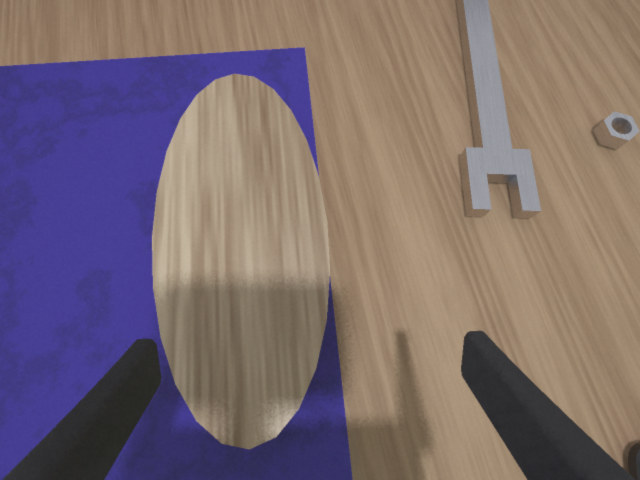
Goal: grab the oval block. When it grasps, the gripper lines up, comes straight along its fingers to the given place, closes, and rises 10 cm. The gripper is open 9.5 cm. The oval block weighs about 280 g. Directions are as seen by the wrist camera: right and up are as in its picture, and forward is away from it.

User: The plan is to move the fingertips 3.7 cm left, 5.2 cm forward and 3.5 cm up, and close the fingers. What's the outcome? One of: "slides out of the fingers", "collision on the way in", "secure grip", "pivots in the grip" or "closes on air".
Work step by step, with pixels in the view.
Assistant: Open fingertips: (126, 244) and (338, 241)
Their height above the table: 4.7 cm
Way in: clear.
Between the pads: nothing. They close 0.5 cm short of it.
Answer: closes on air

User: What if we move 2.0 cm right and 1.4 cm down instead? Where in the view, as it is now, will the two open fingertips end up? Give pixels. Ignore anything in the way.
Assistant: (222, 405) and (524, 396)

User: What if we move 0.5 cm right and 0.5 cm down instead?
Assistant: (175, 376) and (478, 368)

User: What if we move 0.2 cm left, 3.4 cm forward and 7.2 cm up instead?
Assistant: (190, 153) and (426, 150)

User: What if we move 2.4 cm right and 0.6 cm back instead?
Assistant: (231, 367) and (548, 359)

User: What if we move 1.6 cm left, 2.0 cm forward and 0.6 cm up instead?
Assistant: (137, 327) and (397, 321)

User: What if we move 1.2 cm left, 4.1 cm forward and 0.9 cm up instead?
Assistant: (172, 308) and (398, 303)

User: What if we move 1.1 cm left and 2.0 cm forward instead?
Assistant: (153, 343) and (412, 337)
